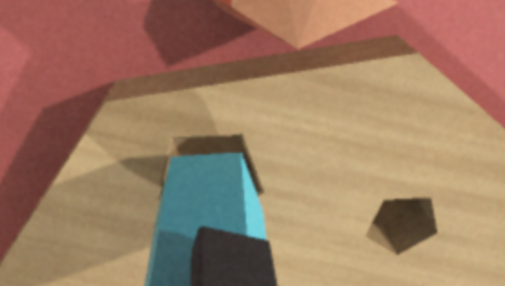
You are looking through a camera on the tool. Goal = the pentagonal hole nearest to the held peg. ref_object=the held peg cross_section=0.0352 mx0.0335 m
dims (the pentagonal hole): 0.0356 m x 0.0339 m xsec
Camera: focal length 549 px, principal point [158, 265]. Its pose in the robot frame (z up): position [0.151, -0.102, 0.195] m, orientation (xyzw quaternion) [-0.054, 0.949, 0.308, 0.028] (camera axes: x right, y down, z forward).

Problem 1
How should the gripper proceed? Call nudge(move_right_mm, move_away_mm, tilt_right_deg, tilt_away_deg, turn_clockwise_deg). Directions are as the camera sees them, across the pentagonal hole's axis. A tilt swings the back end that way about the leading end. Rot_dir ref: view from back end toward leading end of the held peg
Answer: nudge(0.0, -0.2, 0, 0, 0)
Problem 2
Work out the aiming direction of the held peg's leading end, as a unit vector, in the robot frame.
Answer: [0.00, 0.00, -1.00]
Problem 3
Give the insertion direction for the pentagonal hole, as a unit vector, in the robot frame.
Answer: [0.00, 0.00, -1.00]
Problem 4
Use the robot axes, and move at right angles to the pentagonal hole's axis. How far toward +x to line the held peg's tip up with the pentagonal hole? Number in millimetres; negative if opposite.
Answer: 0.0
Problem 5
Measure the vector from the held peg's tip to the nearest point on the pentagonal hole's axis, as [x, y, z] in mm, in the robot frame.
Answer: [0.0, -0.2, 0.0]
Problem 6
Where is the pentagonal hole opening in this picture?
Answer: [208, 179]
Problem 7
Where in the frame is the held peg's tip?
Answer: [208, 195]
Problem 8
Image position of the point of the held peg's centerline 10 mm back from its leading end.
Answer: [207, 210]
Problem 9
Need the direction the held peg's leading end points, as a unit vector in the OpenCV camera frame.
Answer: [0.09, -0.58, 0.81]
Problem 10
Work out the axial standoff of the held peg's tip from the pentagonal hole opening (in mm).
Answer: 11.2
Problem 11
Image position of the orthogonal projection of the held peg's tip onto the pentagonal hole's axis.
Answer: [208, 194]
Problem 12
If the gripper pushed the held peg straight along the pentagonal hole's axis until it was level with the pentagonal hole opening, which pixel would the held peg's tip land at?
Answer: [208, 179]
